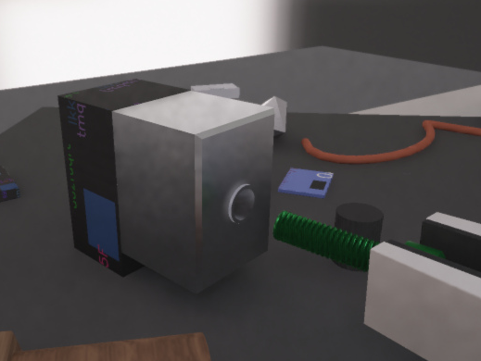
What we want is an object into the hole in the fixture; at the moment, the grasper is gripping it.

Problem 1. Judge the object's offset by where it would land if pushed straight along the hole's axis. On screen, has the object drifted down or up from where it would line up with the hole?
Down
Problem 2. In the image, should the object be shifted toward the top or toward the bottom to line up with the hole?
Toward the top
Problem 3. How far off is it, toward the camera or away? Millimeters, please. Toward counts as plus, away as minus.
+2.2 mm
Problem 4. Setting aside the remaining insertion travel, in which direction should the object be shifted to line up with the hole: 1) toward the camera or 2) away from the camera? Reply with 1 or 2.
2
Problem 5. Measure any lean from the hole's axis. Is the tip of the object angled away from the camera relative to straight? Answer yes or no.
no
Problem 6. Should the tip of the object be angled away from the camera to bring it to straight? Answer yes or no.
yes
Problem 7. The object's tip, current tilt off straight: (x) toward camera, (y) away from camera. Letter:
x
